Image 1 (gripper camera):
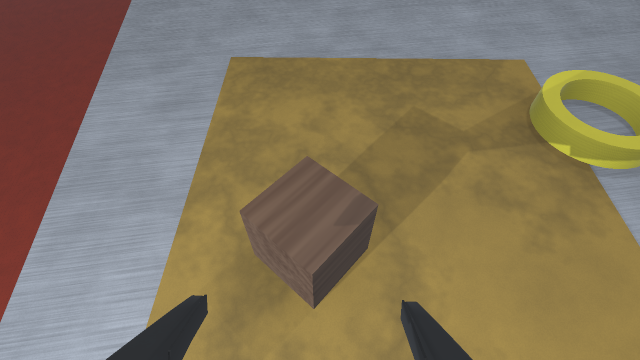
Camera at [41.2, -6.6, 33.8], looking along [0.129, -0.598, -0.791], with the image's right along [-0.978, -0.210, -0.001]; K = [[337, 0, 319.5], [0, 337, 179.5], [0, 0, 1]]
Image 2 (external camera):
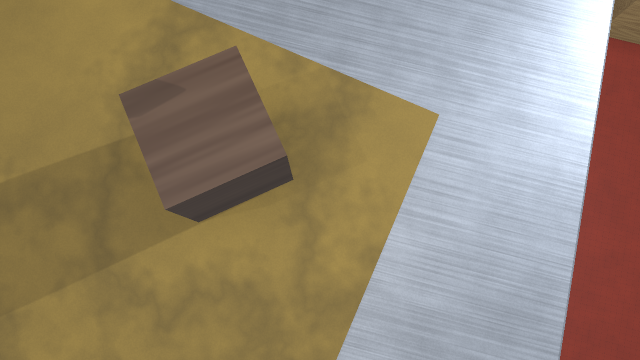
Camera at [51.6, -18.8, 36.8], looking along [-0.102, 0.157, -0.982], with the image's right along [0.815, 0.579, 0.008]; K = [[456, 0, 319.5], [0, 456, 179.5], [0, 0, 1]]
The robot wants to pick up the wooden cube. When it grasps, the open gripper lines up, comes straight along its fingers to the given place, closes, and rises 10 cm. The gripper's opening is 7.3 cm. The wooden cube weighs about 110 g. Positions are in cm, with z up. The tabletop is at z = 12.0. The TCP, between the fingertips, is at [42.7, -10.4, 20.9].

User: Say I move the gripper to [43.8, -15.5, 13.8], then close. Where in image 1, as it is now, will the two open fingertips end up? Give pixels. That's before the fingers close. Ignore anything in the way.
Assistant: [253, 255] and [367, 258]

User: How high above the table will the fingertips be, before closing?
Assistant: 1.8 cm

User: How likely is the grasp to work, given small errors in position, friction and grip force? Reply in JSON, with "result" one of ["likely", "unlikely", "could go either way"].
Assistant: {"result": "unlikely"}
